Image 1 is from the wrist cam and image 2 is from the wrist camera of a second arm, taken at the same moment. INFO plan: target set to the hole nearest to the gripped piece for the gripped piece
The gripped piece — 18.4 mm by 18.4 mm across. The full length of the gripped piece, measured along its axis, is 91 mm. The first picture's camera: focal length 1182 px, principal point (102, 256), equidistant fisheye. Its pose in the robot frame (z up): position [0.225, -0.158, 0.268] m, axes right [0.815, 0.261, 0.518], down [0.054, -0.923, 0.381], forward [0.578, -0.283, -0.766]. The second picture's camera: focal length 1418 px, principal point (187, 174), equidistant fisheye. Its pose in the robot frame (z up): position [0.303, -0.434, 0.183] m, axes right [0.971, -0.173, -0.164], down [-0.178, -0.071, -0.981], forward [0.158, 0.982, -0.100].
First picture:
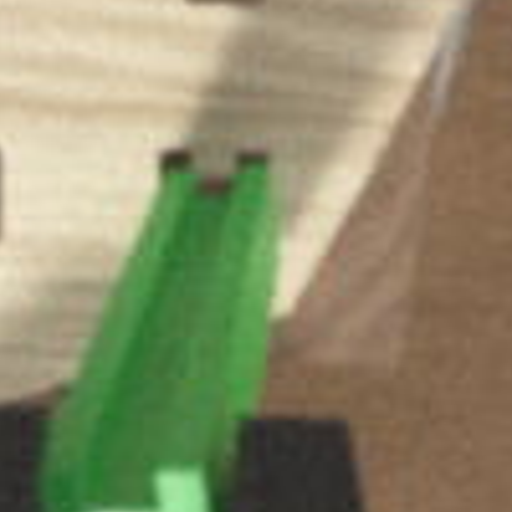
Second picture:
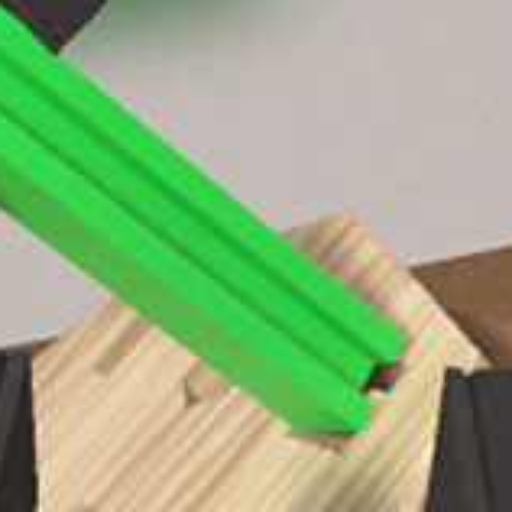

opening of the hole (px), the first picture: (211, 201)
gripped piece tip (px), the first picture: (224, 215)
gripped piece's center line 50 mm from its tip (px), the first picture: (183, 355)
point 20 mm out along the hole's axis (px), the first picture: (215, 250)
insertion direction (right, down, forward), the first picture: [0.05, -0.43, 0.90]
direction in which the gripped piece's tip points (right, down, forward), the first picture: [0.20, -0.42, 0.89]
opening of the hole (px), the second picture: (343, 400)
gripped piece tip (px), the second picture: (351, 385)
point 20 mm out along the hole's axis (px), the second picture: (273, 324)
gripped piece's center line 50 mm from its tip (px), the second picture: (136, 218)
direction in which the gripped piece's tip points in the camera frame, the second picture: [0.72, 0.59, 0.36]
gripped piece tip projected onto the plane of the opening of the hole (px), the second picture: (356, 392)
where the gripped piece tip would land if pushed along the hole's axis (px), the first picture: (223, 211)

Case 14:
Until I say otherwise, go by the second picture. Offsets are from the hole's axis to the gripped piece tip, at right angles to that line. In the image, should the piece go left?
Yes

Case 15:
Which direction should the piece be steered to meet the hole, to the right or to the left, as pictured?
It should be steered to the left.

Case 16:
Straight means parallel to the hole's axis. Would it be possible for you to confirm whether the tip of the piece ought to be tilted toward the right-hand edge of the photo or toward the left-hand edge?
It ought to be tilted toward the left-hand edge.

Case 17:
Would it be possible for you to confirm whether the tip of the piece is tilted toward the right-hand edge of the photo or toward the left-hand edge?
It is tilted toward the right-hand edge.

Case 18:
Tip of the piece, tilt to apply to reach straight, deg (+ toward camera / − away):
2.1°

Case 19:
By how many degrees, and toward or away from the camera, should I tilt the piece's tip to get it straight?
2.1 degrees, toward the camera.

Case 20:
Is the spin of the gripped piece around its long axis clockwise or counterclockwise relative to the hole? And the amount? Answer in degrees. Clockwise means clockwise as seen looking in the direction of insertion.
counterclockwise, 10.0 degrees

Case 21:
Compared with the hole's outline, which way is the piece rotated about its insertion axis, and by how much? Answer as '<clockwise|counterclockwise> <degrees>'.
counterclockwise 10.0

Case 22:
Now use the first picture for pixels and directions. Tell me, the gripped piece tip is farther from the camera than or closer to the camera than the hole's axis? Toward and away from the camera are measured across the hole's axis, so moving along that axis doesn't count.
farther

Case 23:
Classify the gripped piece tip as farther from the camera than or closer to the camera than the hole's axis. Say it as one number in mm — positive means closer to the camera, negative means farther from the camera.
-2.1
